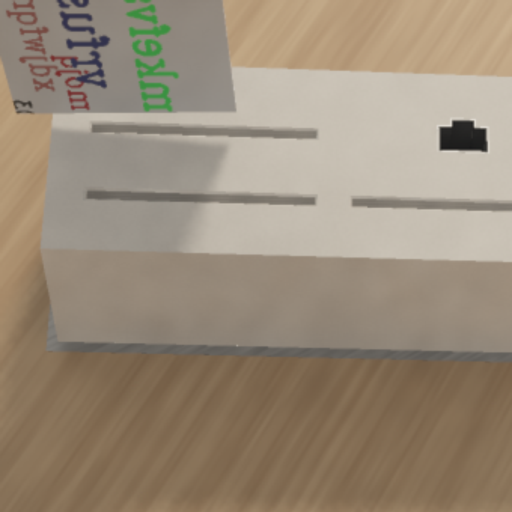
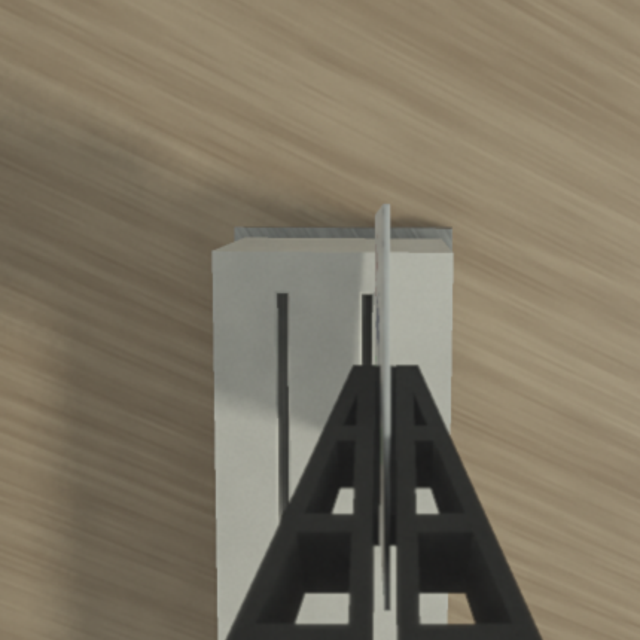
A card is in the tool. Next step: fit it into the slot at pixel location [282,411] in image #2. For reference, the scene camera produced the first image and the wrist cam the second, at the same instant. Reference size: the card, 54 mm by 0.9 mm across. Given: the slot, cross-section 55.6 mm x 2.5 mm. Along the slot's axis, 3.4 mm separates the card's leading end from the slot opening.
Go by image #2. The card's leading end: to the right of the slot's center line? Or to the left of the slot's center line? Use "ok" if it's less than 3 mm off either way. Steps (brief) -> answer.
Tip at (377, 334), slot at (282, 411)
Gap along the axis ≈ 3.4 mm
Pushed straight in, it lands at (377, 331)
Its miss has a component of 95.0 px right
Scale that way ≈ 4.3 px/mm
Offset = 95.0 / 4.3 = 22.1 mm
=> Right

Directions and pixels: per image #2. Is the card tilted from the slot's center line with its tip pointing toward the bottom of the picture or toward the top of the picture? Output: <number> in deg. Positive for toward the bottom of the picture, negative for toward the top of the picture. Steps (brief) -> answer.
Tip at (377, 334)
50 mm back along its center line: (381, 368)
If it were straight, that would be at (373, 385)
The difference has a component of 17.0 px toward the top of the picture
At about 5.71 px/mm, that's 17.0 / 5.71 = 3.0 mm
Its rear end leans asin(3.0 / 50) = 3° that way, so its tip points toward the bottom of the picture
=> 3

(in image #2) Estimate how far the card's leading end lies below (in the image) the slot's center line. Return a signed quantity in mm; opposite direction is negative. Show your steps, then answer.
Tip at (377, 334), slot at (282, 411)
Gap along the axis ≈ 3.4 mm
Pushed straight in, it lands at (377, 331)
Its miss has a component of 79.6 px toward the top of the picture
Scale that way ≈ 4.22 px/mm
Offset = 79.6 / 4.22 = 18.9 mm
=> -18.9

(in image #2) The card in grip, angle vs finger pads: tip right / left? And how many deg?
Left, 2°

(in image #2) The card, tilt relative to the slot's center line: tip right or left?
Left
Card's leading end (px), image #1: (126, 111)
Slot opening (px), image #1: (201, 196)
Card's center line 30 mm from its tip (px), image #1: (111, 34)
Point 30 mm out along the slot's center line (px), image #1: (196, 126)
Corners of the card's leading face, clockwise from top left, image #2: (374, 221), (378, 221), (379, 445), (375, 445)
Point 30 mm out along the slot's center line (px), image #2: (265, 450)
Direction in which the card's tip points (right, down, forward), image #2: [-0.03, -0.06, 1.00]
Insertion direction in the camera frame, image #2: [0.00, -0.11, 0.99]
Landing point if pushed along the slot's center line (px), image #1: (127, 119)
